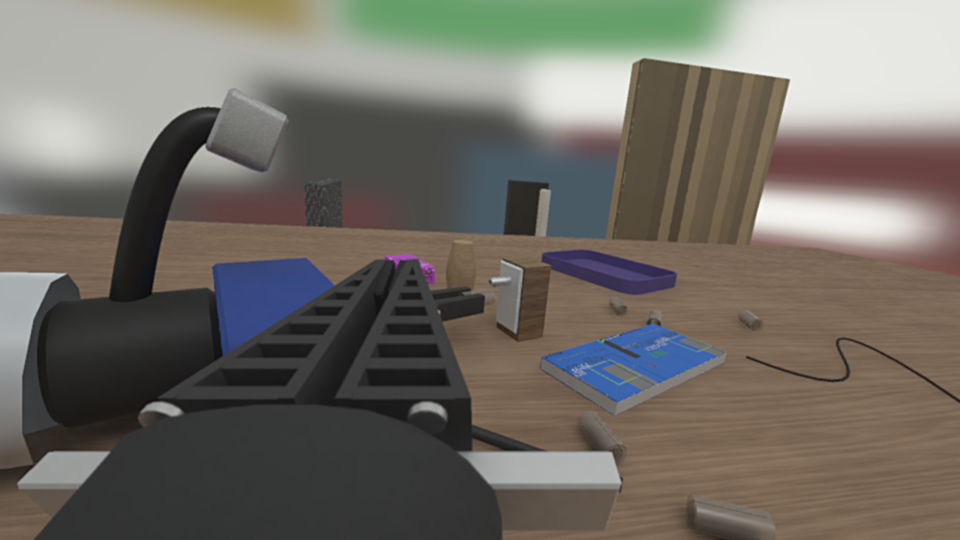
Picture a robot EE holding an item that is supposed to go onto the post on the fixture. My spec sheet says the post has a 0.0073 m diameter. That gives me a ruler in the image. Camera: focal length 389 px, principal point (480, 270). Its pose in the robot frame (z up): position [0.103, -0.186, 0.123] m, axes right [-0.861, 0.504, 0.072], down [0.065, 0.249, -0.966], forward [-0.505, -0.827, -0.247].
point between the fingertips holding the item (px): (475, 299)
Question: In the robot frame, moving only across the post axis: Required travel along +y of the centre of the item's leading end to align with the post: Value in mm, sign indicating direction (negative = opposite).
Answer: -3.6
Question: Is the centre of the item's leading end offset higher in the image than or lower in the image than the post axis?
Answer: lower
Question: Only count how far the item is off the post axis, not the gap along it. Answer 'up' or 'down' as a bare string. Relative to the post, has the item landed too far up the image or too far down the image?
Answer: down
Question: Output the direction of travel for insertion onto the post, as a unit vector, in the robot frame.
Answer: [-1.00, 0.00, 0.00]
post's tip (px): (490, 282)
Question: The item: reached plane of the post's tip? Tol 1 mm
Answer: yes
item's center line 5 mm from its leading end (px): (485, 297)
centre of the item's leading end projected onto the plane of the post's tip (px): (491, 296)
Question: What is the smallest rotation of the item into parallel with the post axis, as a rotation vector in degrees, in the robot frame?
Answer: [0, 0, -5]
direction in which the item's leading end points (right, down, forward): [0.82, -0.09, 0.57]
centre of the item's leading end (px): (491, 296)
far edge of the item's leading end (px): (486, 296)
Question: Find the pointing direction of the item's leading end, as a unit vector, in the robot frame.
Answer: [-1.00, -0.08, 0.00]
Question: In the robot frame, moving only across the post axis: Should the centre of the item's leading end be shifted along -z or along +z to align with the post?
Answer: +z
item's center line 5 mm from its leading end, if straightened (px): (485, 297)
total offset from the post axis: 10.2 mm
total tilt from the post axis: 5 degrees
